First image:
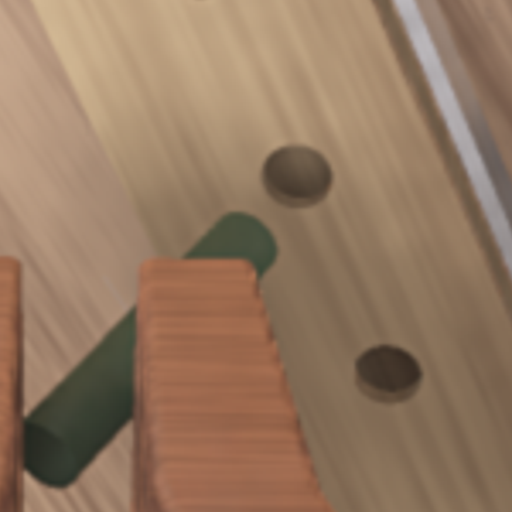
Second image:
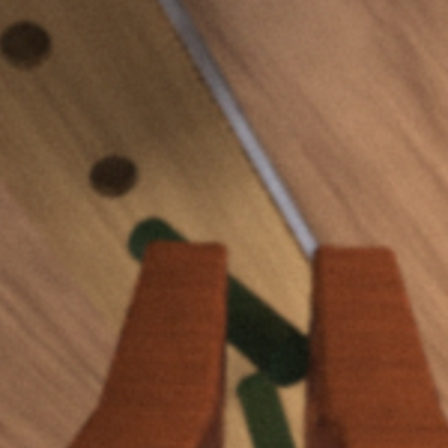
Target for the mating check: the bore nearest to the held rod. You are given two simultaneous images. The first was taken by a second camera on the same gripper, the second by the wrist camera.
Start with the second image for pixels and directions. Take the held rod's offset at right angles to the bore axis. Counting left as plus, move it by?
2 mm

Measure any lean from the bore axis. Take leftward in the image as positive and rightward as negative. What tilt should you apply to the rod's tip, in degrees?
-21.1°

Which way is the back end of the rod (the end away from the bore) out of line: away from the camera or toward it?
Toward it

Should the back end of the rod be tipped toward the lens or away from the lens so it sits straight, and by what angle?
Away from the lens, 5.5°
